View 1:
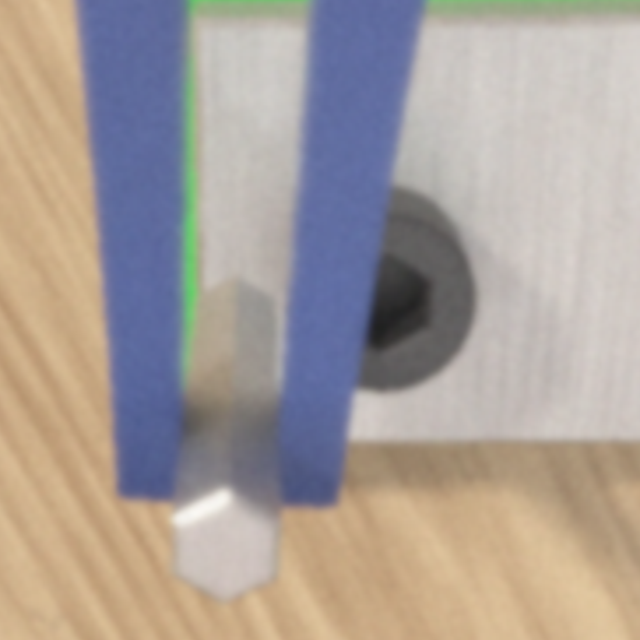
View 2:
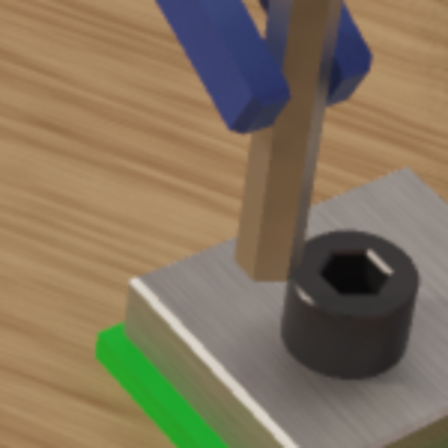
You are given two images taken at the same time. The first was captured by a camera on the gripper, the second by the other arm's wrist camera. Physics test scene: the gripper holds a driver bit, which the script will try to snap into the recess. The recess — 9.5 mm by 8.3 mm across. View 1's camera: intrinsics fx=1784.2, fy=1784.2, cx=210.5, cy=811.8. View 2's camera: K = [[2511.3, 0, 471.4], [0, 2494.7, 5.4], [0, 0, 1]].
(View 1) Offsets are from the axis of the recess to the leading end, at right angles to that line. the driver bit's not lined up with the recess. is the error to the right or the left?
to the left

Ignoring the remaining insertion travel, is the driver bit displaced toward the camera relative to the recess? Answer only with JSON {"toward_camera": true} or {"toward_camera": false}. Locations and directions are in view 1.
{"toward_camera": true}
